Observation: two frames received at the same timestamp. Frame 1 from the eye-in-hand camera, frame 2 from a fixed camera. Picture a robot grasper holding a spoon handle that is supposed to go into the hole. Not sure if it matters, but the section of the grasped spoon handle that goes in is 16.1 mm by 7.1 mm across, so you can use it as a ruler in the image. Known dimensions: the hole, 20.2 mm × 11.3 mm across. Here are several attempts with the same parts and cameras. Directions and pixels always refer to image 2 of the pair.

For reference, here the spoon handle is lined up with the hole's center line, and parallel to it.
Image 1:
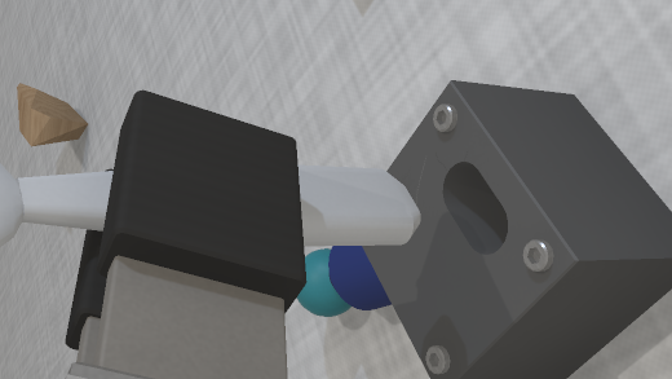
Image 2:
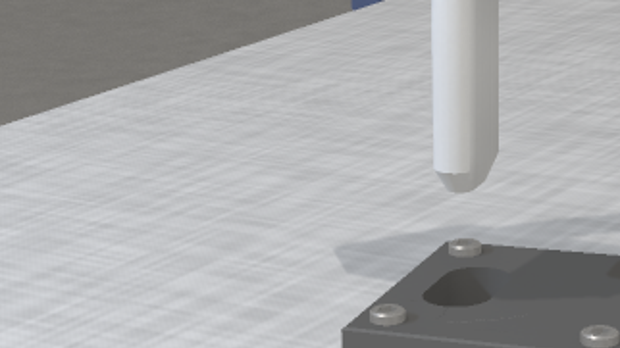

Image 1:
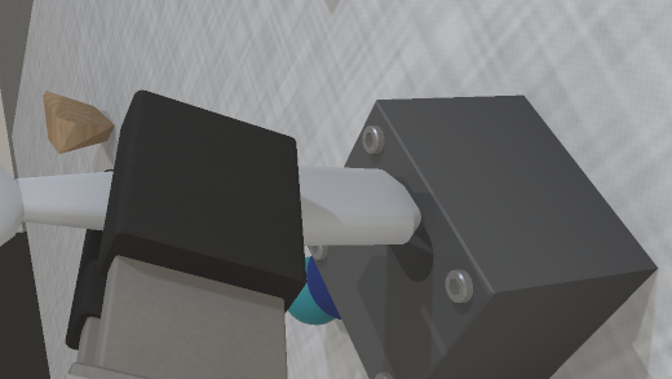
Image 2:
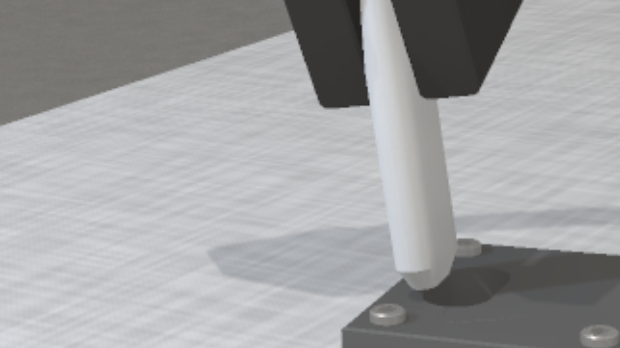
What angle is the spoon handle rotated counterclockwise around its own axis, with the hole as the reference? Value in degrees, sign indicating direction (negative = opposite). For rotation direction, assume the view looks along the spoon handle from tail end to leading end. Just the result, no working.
2
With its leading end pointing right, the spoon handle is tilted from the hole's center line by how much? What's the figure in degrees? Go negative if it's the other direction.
7
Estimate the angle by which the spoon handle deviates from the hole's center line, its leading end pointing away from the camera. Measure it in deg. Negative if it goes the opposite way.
-3
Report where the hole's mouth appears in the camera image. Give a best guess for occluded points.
x=467, y=286

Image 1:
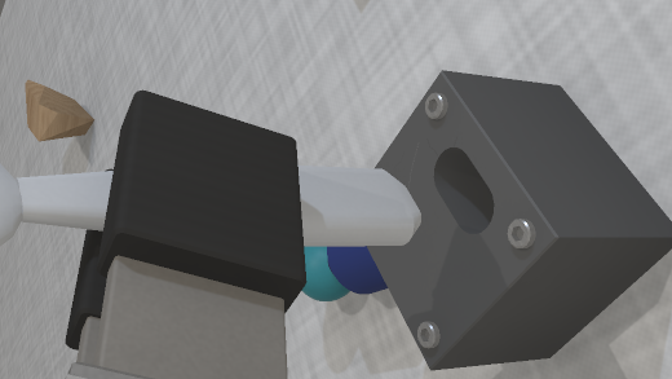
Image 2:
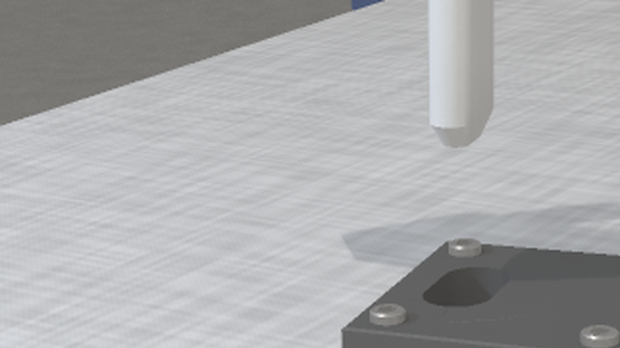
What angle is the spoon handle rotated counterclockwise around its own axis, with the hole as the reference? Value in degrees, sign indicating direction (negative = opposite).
0
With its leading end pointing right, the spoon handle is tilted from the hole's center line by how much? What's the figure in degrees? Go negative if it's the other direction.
0
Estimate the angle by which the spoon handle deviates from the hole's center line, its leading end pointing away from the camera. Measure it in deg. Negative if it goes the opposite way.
0
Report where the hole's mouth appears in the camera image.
x=467, y=286

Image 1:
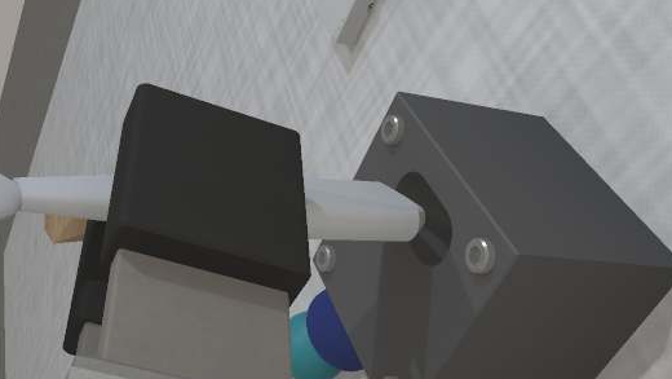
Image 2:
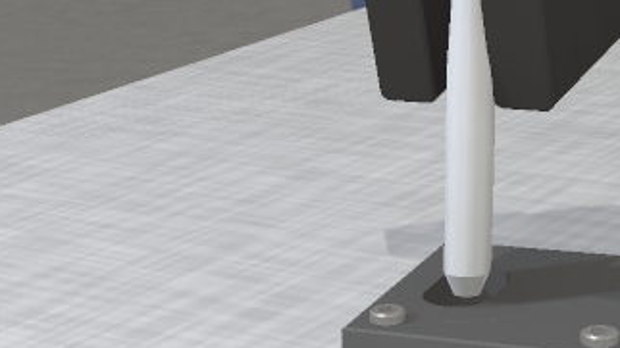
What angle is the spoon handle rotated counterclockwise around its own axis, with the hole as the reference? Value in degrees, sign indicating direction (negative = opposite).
17
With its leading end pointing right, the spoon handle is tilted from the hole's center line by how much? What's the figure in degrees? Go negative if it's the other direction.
-1
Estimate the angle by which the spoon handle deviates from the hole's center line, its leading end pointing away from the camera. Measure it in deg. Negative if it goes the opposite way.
-5
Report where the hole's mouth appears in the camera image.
x=467, y=286

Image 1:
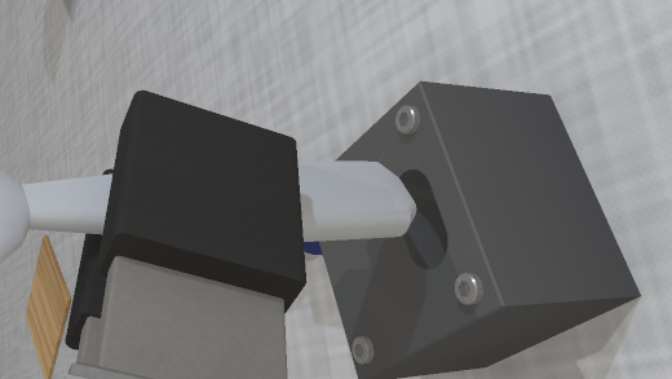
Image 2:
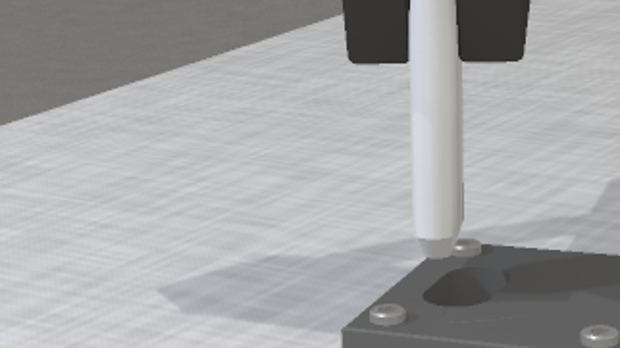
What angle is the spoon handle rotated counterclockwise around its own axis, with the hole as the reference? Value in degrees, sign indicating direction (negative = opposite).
14
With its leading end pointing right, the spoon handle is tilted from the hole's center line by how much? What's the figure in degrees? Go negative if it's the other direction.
0
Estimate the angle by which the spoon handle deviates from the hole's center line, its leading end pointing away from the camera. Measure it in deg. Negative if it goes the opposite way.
-3
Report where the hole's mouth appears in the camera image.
x=467, y=286

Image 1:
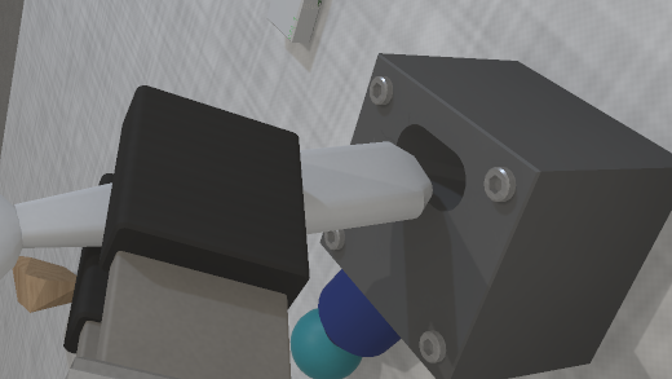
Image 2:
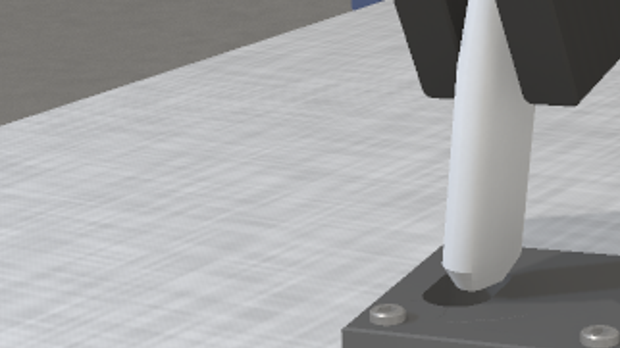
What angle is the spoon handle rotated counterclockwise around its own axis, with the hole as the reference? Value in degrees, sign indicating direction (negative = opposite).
-18
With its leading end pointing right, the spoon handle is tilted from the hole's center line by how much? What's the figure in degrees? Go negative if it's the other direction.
-5
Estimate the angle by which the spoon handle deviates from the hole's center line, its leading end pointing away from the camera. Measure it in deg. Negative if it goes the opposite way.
2
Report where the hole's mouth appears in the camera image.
x=467, y=286
